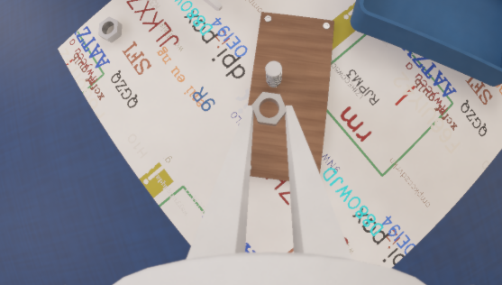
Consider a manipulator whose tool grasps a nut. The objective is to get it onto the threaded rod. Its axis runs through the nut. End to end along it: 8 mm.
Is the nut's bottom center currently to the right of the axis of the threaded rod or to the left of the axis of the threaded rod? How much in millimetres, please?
Left, 2.6 mm

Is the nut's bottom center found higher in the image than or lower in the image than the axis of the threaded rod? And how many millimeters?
Lower, 25.6 mm

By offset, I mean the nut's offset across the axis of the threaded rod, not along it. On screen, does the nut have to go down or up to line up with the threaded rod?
Up

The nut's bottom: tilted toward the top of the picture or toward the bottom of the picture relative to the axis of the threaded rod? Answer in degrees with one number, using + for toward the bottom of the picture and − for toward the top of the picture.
+2

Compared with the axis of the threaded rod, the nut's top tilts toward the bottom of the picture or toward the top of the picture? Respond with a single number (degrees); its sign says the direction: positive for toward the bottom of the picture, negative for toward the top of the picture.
-2
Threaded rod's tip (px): (273, 68)
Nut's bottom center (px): (269, 110)
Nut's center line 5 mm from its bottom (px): (269, 109)
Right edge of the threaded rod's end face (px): (282, 68)
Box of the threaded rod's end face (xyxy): [265, 60, 282, 76]
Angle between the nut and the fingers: 38 deg
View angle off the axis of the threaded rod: 16 deg
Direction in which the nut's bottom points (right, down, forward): [0.00, 0.22, 0.98]
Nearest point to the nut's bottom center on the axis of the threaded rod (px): (273, 65)
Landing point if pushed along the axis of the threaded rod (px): (269, 112)
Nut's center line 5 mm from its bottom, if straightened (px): (269, 109)
